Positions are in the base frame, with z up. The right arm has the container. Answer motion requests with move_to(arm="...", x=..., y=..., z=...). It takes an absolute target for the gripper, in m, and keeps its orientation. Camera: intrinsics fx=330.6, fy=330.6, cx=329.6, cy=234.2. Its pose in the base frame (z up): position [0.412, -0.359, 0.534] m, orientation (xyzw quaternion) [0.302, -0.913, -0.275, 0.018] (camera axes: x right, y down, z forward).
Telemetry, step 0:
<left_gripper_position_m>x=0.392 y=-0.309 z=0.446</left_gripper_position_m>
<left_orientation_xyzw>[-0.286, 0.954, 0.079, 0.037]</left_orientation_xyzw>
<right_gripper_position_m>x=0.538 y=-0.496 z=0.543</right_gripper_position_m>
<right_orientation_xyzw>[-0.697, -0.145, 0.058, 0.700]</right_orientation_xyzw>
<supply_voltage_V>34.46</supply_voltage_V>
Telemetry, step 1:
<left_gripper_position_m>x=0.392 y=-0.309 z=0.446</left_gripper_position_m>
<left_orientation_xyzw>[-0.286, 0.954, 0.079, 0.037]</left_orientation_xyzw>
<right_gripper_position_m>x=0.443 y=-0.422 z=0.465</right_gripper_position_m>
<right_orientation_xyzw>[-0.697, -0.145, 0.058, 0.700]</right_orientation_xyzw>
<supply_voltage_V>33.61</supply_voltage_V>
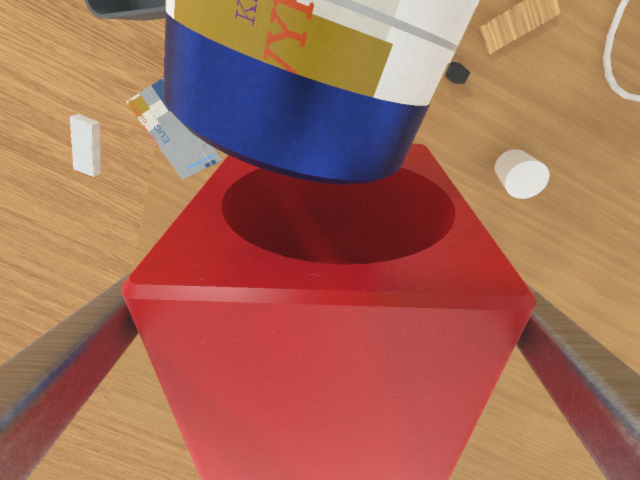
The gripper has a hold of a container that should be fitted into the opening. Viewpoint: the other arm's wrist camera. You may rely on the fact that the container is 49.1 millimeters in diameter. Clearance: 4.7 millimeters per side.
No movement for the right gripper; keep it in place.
move_to(arm="right", x=0.443, y=-0.422, z=0.465)
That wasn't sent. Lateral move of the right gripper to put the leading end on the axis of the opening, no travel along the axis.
move_to(arm="right", x=0.435, y=-0.428, z=0.457)
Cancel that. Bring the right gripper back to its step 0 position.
move_to(arm="right", x=0.538, y=-0.496, z=0.543)
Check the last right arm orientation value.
[-0.697, -0.145, 0.058, 0.700]
